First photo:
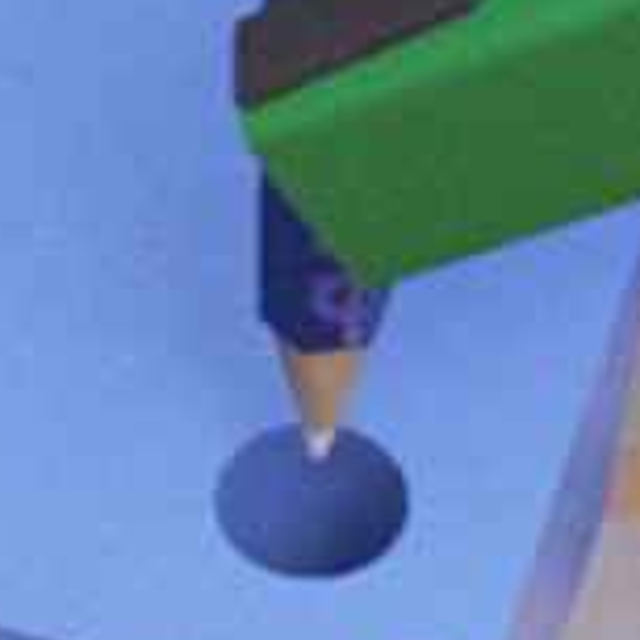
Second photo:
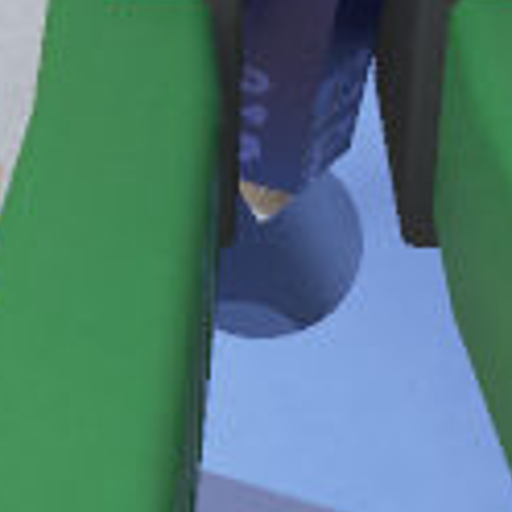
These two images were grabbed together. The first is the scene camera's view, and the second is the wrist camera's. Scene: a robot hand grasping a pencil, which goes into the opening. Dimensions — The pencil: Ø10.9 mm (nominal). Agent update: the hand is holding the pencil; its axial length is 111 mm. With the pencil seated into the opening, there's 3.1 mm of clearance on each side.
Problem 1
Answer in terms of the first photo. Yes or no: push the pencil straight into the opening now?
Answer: Yes. It's lined up and straight, so push it straight in.
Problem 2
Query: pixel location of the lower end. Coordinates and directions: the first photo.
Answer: x=317, y=453
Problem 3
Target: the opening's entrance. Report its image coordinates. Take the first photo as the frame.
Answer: x=311, y=499
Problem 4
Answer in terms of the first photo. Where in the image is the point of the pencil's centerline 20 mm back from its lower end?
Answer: x=325, y=295
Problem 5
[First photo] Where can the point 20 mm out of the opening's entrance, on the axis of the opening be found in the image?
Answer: x=318, y=350
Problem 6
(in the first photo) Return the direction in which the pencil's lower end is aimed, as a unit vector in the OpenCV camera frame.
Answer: [0.03, 0.52, 0.85]
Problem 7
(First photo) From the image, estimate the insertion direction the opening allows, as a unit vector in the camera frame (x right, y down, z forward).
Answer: [0.03, 0.52, 0.85]
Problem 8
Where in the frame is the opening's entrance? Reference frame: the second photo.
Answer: x=258, y=238
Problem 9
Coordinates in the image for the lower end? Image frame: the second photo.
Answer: x=262, y=214
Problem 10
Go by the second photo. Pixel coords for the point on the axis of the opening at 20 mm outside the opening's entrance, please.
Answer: x=272, y=149
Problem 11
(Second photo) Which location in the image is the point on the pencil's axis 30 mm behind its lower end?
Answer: x=288, y=67
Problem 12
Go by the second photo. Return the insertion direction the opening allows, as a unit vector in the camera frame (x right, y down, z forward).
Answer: [0.02, 0.44, 0.90]
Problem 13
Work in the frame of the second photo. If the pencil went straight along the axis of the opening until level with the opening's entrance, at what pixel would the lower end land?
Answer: x=258, y=242
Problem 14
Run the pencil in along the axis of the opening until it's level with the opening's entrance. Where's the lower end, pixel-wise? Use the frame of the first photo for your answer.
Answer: x=315, y=500
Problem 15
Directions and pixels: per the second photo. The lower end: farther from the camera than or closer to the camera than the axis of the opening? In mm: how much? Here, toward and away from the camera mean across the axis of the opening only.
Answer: Closer, 0.3 mm
